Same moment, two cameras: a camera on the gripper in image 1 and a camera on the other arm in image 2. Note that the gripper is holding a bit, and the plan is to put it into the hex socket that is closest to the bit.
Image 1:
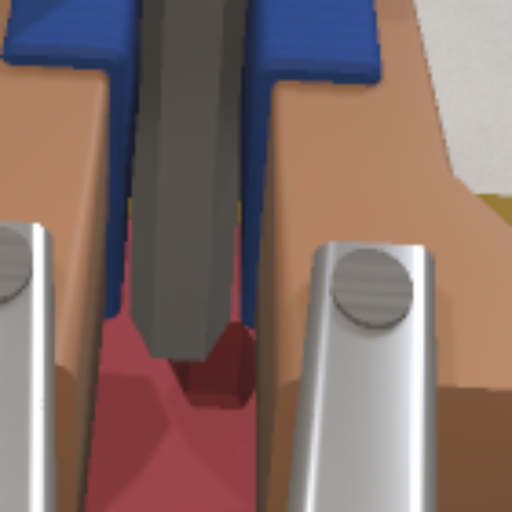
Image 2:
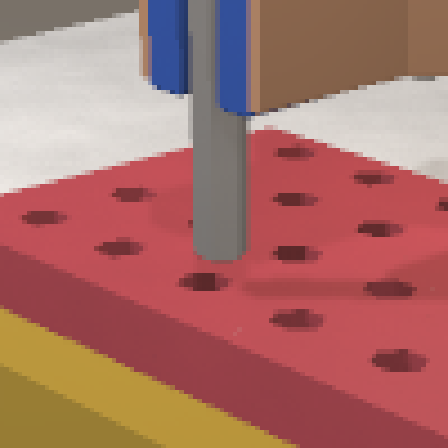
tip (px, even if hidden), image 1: (179, 321)
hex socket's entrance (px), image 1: (217, 363)
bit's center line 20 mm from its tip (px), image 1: (186, 167)
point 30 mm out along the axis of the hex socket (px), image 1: (236, 145)
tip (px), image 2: (221, 253)
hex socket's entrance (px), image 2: (205, 282)
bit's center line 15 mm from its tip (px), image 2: (220, 171)
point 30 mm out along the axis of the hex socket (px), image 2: (205, 115)
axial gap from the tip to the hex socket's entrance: 6.2 mm
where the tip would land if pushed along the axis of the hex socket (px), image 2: (221, 287)
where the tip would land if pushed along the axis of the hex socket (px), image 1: (176, 363)

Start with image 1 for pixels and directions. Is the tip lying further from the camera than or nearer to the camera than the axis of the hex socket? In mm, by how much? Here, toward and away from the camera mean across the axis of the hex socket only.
0.4 mm nearer

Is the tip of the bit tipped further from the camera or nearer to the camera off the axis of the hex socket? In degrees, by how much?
2° nearer

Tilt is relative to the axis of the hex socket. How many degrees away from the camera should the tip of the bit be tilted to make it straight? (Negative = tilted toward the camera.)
2°

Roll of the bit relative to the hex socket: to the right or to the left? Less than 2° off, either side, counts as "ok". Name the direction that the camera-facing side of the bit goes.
ok
